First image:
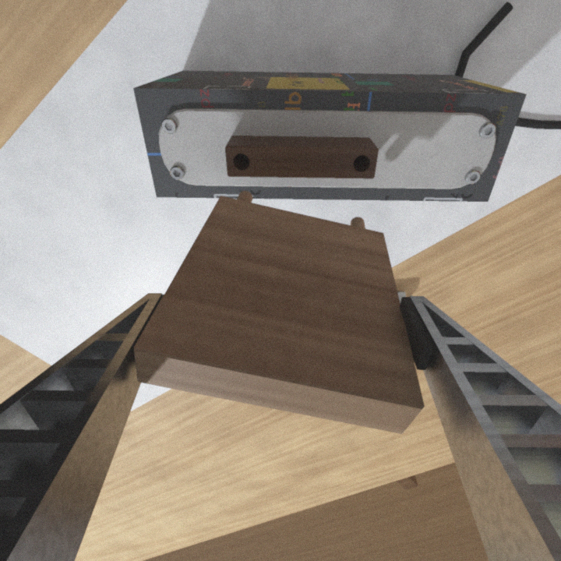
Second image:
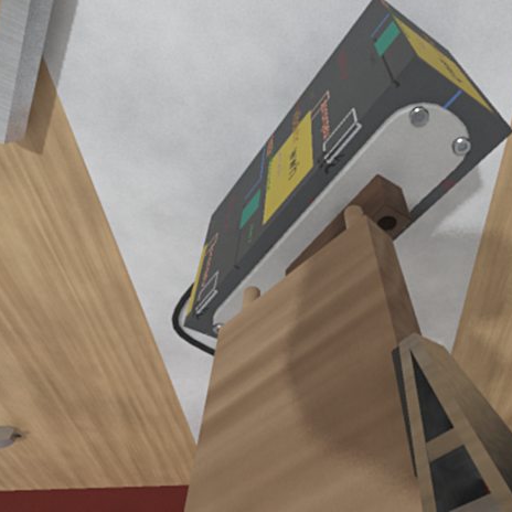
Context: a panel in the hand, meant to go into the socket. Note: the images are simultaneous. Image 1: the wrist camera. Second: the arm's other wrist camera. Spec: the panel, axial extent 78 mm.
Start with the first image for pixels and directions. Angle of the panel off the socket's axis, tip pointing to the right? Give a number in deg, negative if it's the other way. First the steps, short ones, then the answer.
Tip at [302, 209]
50 mm back along its center line: [290, 298]
If it were straight, that would be at [308, 291]
The difference has a component of 18.6 px to the left
At about 3.98 px/mm, that's 18.6 / 3.98 = 4.7 mm
Its back end leans asin(4.7 / 50) = 5° that way, so its tip points to the right
=> 5

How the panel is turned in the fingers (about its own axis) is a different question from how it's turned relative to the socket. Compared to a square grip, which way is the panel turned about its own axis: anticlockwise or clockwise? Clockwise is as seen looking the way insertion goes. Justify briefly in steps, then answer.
Across its tip, its midline runs from [239, 195] to [363, 223]
Square in the fingers, that would run from [239, 206] to [366, 213]
So it's rolled about 11° clockwise
=> clockwise

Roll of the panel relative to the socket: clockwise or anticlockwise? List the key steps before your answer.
Across its tip, its midline runs from [239, 195] to [363, 223]
Matched to the socket, that would run from [239, 206] to [366, 212]
So it's rolled about 11° clockwise
=> clockwise

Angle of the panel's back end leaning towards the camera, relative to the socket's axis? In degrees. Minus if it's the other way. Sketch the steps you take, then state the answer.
If it were straight, the panel would be seen about 24° from end-on
It's seen about 27° from end-on
Its back end leans 27 - 24 = 3° further from the camera, so its tip points nearer to the camera
=> -3

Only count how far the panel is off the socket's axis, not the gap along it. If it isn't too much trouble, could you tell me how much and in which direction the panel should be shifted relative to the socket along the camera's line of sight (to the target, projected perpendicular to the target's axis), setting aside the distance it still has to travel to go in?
15.8 mm toward the camera

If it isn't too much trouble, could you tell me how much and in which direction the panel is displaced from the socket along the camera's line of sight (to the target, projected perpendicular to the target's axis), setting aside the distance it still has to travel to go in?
15.8 mm away from the camera
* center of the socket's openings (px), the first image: [301, 163]
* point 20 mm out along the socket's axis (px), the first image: [303, 183]
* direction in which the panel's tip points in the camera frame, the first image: [0.09, -0.62, 0.78]
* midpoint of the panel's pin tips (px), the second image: [300, 253]
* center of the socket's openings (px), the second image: [343, 265]
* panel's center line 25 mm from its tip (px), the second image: [301, 318]
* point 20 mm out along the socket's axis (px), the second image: [349, 319]
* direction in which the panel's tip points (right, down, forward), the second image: [-0.02, -0.49, 0.87]
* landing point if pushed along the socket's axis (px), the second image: [300, 246]
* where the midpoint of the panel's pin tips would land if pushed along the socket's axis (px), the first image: [301, 206]

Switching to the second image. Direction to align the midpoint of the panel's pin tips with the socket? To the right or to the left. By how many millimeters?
right, 12.8 mm

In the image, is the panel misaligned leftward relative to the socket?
Yes
